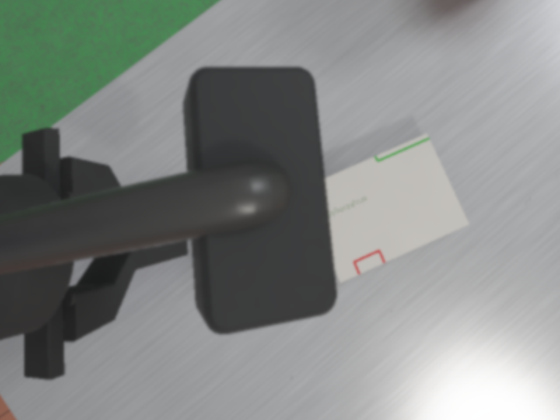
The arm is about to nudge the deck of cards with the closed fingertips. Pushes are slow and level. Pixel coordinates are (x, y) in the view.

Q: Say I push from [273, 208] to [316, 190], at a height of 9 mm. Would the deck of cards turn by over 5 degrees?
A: Yes
